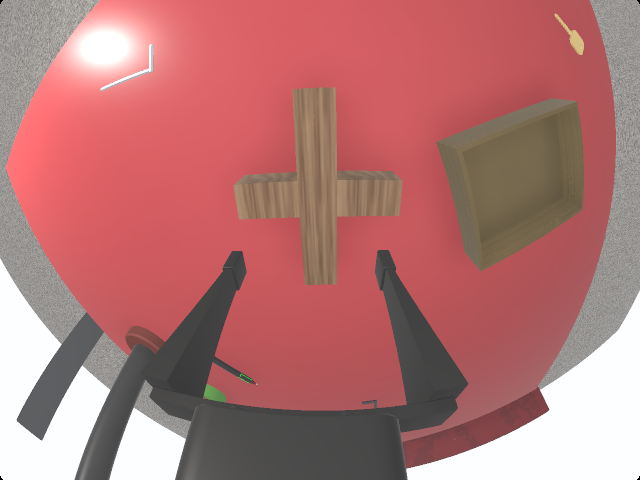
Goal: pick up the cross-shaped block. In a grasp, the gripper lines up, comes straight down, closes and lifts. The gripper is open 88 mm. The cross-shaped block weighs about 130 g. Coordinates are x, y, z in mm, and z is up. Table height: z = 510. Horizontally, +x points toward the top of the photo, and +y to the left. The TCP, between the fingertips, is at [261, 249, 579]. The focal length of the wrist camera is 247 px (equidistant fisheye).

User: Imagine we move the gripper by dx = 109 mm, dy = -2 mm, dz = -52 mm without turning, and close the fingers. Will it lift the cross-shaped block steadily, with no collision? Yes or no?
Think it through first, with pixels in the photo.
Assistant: Open fingertips: [254, 95] and [375, 92]
Their height above the table: 17 mm
Way in: clear.
The fingers overlap it by 14 mm from their tips.
Width at the pads: 28 mm
Once gripped, the pads press on it head-on.
Weight: about 130 g
Center of mass: [318, 192], 78 mm horizontally from the middle of where it's gripped
The pads can hold that.
Answer: Yes
